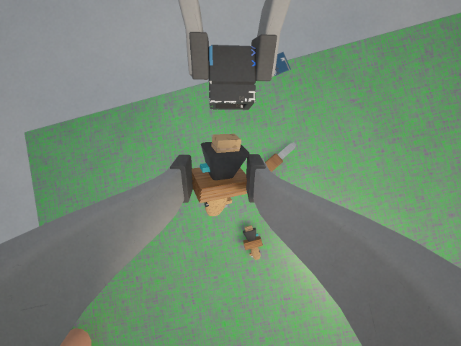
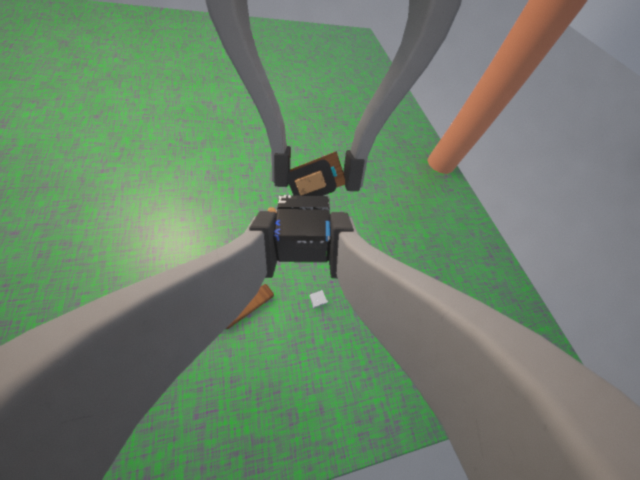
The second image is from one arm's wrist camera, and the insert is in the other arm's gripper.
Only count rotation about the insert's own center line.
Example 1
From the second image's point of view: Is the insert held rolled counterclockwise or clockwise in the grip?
Counterclockwise

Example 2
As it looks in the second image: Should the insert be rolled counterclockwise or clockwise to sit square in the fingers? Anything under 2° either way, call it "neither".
Clockwise
